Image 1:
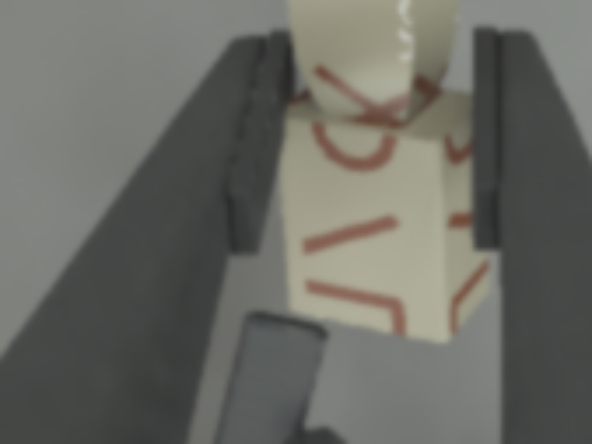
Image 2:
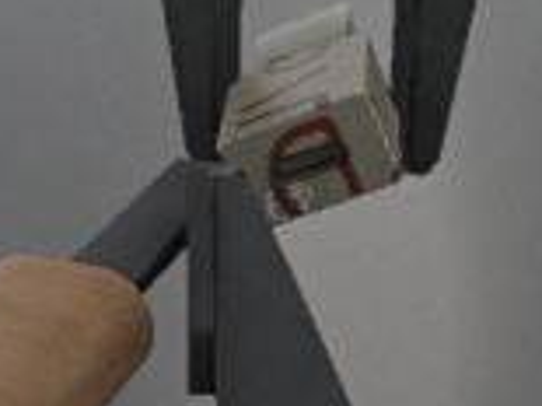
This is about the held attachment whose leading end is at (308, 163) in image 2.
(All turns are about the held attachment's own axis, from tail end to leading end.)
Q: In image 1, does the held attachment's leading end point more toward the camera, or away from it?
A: Away
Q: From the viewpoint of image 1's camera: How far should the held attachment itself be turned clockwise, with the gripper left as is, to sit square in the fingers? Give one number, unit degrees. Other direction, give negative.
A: -23
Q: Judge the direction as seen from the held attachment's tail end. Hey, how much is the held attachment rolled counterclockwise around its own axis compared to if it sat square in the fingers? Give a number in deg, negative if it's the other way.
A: -23
